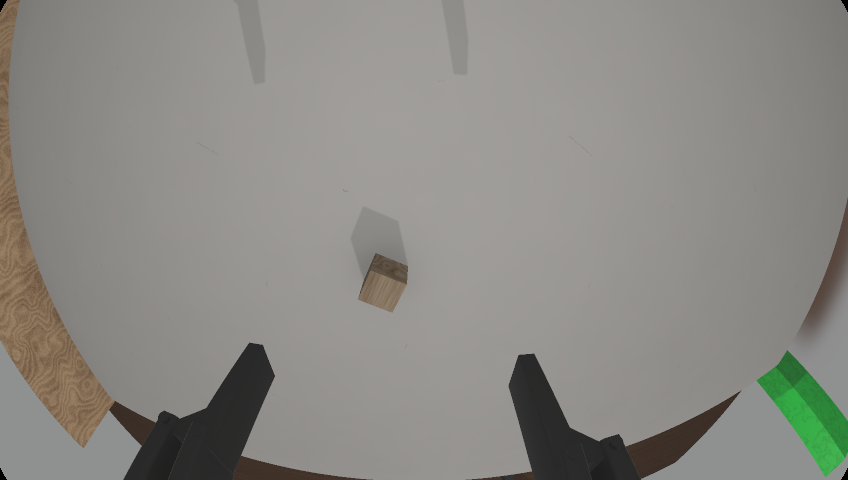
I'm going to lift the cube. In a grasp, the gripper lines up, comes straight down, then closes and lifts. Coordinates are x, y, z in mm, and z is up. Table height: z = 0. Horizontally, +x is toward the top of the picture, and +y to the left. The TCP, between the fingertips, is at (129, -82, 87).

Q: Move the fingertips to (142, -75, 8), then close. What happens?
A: It slips out as the fingers close.

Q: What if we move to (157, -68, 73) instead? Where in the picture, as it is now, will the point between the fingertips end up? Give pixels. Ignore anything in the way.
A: (347, 294)

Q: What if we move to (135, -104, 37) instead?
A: (438, 291)
